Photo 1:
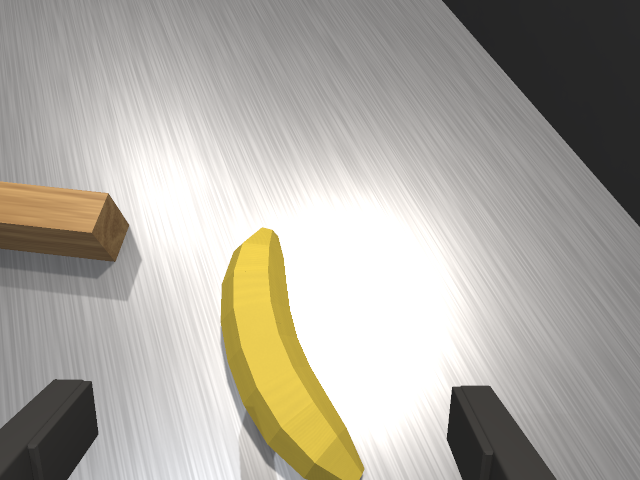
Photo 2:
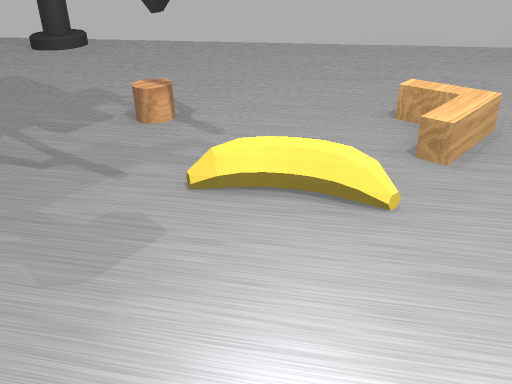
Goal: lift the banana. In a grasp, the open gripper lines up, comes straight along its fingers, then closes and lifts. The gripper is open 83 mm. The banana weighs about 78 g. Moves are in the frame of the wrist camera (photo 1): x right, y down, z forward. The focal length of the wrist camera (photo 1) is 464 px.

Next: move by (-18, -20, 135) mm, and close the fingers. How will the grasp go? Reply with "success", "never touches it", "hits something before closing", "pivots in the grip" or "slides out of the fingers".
success

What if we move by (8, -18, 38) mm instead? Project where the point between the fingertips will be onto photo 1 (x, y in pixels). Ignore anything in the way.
(311, 309)

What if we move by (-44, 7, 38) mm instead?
(145, 386)

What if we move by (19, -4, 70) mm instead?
(339, 334)

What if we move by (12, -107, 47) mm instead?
(323, 41)

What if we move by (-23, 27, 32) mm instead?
(208, 458)

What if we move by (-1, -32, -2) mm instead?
(268, 276)

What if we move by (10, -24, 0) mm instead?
(313, 305)
